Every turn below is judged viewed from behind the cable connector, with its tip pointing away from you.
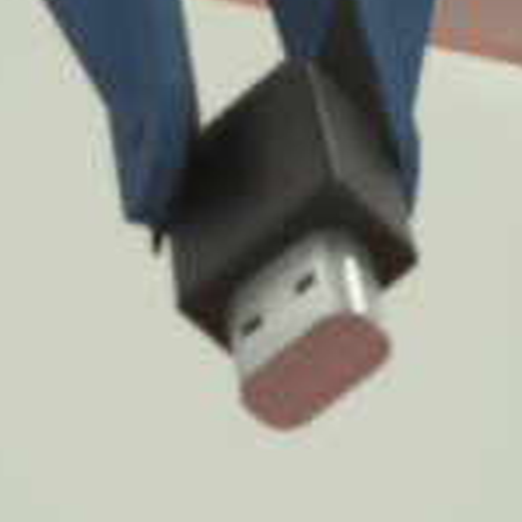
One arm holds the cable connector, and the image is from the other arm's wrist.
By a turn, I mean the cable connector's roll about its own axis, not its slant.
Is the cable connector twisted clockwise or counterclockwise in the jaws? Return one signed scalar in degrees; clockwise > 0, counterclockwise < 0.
-32
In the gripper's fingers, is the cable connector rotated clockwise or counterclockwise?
counterclockwise
